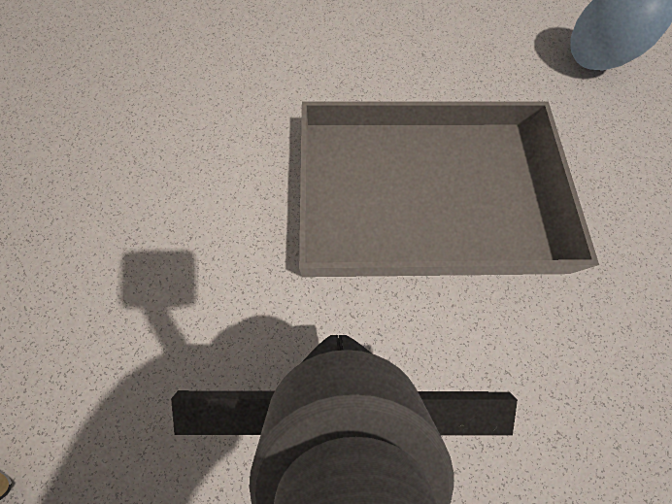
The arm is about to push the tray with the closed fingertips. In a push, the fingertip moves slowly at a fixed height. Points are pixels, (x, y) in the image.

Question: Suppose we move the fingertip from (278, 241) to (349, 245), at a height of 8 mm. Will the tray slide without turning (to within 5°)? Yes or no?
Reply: No
